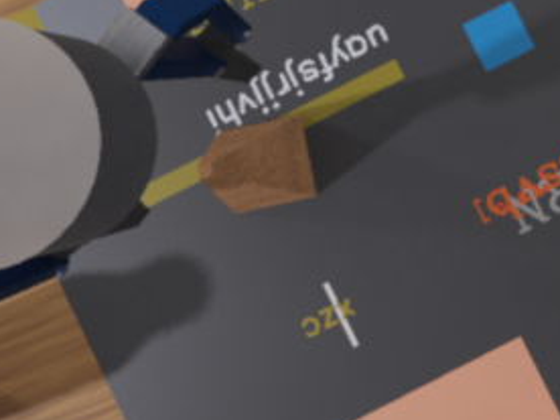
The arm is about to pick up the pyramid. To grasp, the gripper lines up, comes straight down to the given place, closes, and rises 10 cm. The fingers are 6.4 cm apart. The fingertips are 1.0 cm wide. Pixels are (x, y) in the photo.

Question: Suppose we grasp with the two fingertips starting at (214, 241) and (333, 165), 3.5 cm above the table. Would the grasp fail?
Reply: Yes.
